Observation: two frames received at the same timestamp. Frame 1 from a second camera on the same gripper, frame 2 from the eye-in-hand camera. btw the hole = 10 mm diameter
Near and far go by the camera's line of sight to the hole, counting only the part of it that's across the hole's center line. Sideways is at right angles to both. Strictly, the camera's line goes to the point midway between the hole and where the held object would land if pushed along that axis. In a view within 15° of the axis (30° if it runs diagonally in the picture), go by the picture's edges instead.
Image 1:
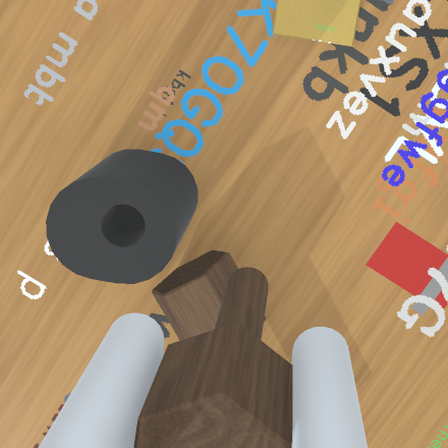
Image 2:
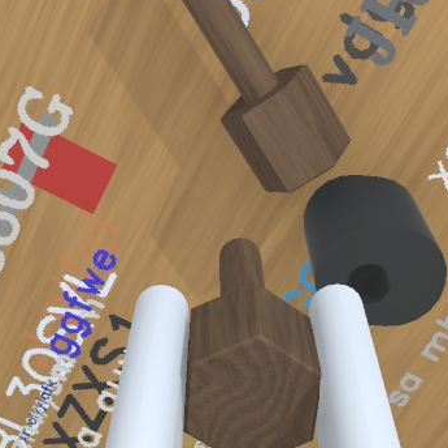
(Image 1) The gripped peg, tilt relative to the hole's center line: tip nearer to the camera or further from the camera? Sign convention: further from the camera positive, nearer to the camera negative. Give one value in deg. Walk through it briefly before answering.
If it were straight, the gripped peg would be seen about 21° from end-on
It's seen about 23° from end-on
Its rear end leans 23 - 21 = 2° further from the camera, so its tip points nearer to the camera
Answer: -2
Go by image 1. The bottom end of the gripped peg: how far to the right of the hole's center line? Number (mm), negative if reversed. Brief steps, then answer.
Tip at [247, 286], hole at [123, 225]
Gap along the axis ≈ 6.6 mm
Pushed straight in, it lands at [249, 275]
Its miss has a component of 135.9 px to the right
Scale that way ≈ 4.42 px/mm
Offset = 135.9 / 4.42 = 30.7 mm
Answer: 30.7
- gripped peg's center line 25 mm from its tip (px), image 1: [236, 339]
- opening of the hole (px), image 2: [368, 284]
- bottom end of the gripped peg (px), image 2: [239, 257]
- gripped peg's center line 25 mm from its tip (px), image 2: [243, 304]
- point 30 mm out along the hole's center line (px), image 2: [388, 347]
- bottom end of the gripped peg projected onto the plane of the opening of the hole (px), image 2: [239, 246]
